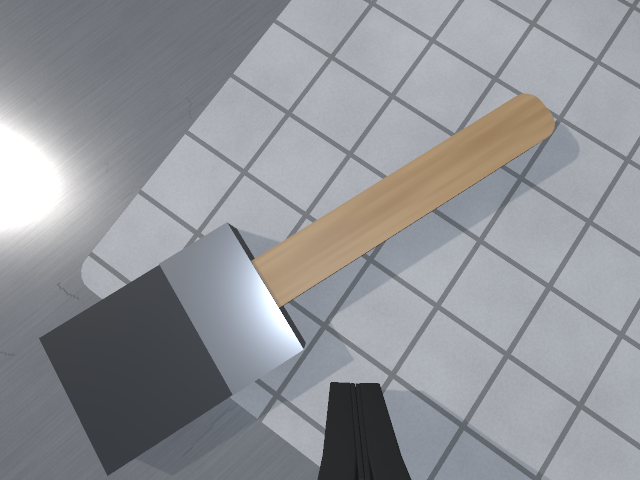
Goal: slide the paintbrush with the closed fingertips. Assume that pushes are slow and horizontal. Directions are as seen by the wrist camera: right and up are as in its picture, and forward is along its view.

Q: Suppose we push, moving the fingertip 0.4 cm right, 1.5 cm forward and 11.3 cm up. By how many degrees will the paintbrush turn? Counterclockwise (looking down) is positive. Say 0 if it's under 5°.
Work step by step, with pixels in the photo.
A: The push goes from (353, 411) to (361, 85).
In the photo, it goes mostly up.
The center of mass is at (271, 281).
The push's line passes right of the center of mass.
Pushing up, right of the center of mass, turns it counterclockwise.
Answer: 31
